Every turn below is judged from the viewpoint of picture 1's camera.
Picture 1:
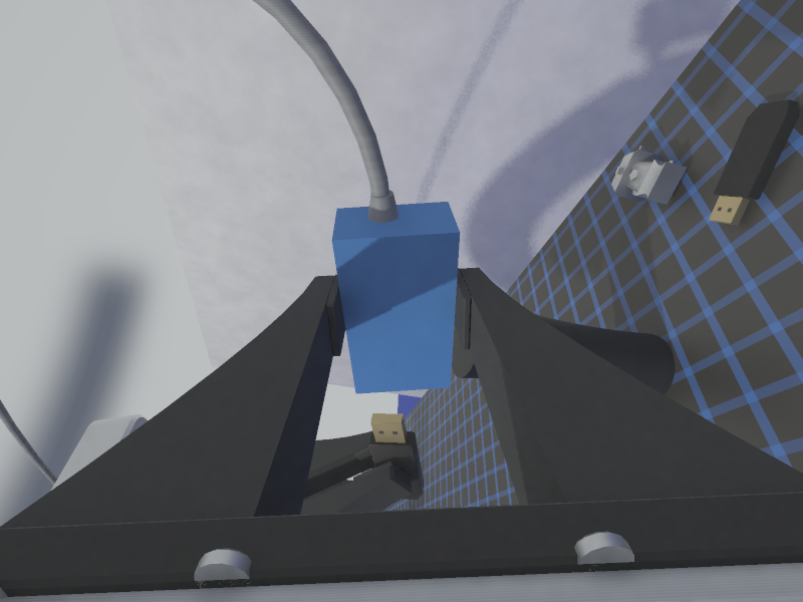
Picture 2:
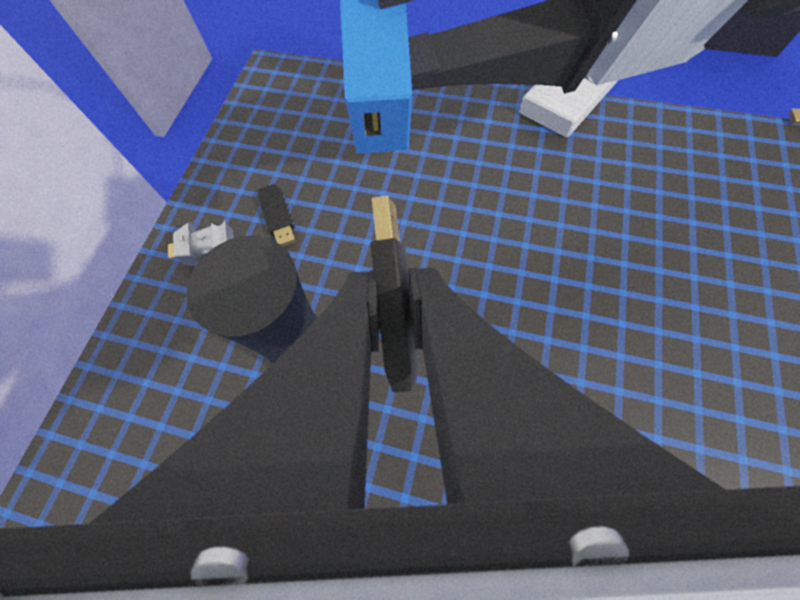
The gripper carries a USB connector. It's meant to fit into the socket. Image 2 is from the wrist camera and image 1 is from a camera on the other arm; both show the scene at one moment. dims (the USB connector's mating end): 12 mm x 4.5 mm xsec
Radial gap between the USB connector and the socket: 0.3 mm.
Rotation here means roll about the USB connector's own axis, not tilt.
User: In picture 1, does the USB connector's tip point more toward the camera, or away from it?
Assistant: Toward
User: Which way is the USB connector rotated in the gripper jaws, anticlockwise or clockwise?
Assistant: Clockwise
